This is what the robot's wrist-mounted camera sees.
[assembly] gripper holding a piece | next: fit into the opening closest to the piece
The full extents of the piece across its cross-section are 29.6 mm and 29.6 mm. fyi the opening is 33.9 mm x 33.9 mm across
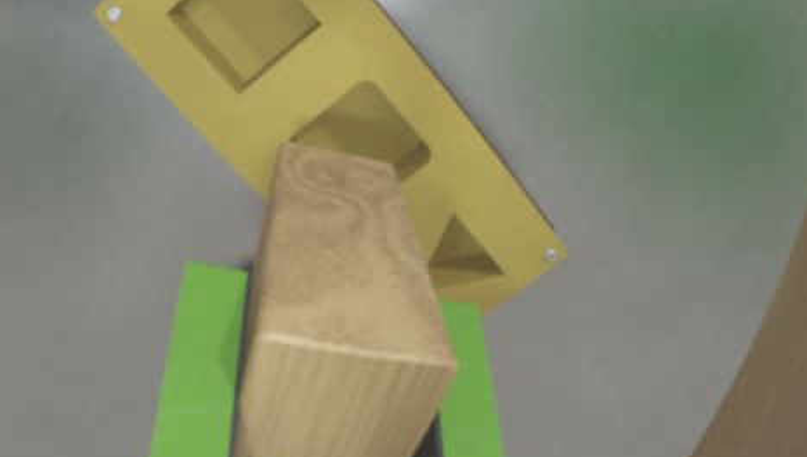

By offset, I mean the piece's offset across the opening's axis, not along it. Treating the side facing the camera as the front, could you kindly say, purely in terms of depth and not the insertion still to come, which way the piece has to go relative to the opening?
Toward the front

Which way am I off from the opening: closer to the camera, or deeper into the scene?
Deeper into the scene.

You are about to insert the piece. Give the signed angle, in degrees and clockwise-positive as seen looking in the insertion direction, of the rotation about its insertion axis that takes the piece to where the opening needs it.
+36°

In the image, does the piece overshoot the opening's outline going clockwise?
No.

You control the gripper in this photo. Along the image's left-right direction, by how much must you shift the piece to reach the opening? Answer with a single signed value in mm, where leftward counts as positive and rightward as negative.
-11.0 mm

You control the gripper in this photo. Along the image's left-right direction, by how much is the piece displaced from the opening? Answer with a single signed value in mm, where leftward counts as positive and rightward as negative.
+11.0 mm
